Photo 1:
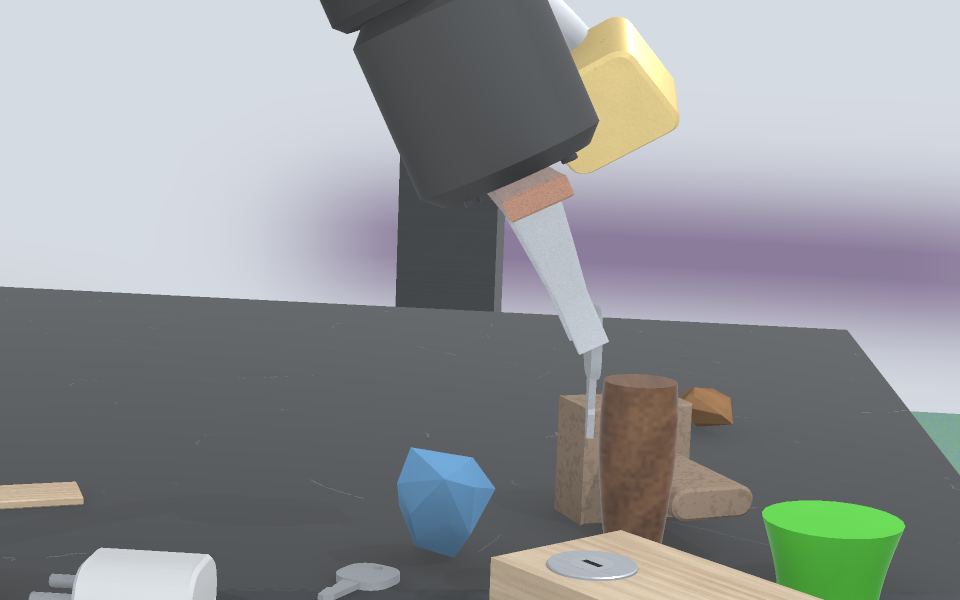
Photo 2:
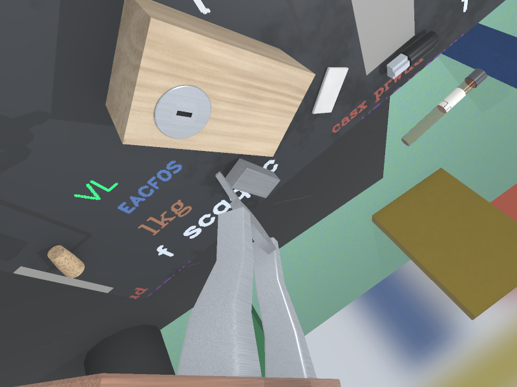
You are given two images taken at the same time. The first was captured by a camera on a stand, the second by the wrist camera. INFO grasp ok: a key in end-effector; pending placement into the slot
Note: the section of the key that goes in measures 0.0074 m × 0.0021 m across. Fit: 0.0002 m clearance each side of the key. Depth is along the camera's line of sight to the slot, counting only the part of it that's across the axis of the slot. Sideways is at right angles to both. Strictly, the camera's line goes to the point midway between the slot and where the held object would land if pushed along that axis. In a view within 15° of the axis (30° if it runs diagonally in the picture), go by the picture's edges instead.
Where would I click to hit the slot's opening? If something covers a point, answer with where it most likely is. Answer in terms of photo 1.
(592, 563)

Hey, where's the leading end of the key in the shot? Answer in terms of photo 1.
(589, 437)

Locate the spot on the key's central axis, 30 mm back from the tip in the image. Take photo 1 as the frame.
(593, 339)

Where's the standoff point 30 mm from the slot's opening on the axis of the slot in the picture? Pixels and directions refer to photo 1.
(597, 467)

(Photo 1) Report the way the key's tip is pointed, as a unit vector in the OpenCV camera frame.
[-0.02, 0.98, 0.19]

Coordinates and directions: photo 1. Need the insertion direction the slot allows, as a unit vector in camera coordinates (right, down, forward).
[-0.04, 0.99, 0.14]

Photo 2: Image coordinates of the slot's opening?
(184, 114)

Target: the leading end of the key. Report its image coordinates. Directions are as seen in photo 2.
(218, 174)

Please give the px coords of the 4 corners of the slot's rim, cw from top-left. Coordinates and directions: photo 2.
(177, 110), (192, 113), (191, 117), (176, 115)

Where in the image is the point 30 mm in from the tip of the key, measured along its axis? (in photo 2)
(254, 227)

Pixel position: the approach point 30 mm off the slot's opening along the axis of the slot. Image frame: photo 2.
(209, 149)

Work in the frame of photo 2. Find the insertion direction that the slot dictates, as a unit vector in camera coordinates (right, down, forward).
[-0.49, -0.64, 0.59]

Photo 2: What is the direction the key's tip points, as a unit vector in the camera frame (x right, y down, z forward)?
[-0.49, -0.67, 0.55]

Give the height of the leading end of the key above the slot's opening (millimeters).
40 mm

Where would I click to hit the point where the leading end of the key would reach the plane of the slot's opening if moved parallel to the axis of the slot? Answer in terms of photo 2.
(184, 123)

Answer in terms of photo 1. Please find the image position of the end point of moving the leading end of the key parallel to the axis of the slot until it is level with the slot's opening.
(583, 567)

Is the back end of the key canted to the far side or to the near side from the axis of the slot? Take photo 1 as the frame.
Near side

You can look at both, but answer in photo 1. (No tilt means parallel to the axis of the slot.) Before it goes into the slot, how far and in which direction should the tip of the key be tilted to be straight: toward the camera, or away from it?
3° toward the camera

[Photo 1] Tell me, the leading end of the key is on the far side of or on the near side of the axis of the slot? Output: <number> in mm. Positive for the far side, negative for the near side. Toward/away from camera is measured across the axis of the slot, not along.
-5

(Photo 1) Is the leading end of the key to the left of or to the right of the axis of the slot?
Left

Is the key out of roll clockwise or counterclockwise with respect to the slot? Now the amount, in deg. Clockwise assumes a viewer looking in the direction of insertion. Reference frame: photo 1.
Clockwise, 37°

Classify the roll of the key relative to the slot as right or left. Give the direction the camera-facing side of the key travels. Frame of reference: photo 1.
Left

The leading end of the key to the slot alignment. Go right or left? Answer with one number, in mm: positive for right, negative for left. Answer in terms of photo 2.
3

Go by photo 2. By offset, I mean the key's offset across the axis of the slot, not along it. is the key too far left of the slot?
yes
